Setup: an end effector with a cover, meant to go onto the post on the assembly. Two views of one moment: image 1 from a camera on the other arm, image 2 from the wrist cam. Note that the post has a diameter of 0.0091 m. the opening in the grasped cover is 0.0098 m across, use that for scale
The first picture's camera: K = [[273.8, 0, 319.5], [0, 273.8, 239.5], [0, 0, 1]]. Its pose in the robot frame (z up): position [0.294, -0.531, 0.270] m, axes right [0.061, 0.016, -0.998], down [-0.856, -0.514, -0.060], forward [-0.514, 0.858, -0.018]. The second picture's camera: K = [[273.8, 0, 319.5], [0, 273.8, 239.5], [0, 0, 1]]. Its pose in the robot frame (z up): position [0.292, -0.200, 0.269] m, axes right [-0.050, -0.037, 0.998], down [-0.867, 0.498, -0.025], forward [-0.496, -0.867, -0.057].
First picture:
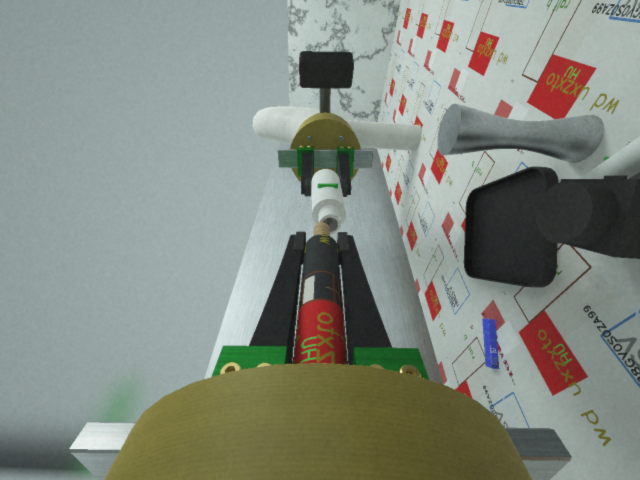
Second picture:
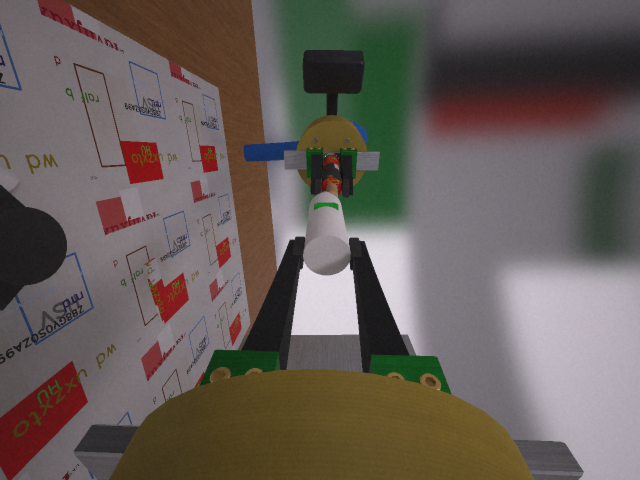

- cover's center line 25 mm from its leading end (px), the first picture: [328, 207]
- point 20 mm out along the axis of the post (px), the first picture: [321, 213]
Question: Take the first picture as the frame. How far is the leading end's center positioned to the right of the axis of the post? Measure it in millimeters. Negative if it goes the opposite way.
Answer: 5
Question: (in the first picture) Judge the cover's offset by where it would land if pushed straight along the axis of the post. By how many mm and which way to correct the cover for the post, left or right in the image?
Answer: 5 mm left
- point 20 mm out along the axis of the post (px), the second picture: [332, 208]
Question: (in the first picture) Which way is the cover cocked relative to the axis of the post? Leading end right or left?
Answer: right
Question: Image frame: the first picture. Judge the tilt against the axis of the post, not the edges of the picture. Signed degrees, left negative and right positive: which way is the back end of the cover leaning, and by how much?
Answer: -2°
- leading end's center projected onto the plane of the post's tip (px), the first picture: [330, 228]
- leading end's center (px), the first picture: [330, 224]
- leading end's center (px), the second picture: [325, 200]
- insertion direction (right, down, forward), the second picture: [0.03, -0.50, 0.87]
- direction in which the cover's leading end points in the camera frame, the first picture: [0.02, 0.51, -0.86]
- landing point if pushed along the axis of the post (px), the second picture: [325, 197]
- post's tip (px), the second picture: [331, 197]
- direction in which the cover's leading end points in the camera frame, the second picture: [0.00, -0.50, 0.87]
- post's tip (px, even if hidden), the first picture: [321, 228]
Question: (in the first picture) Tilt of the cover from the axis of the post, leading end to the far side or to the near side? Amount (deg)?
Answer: 0°
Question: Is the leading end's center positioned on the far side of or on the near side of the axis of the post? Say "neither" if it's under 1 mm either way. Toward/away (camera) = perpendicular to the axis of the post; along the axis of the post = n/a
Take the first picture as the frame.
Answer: neither
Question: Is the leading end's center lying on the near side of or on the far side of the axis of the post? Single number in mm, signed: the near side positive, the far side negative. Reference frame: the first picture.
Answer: 0
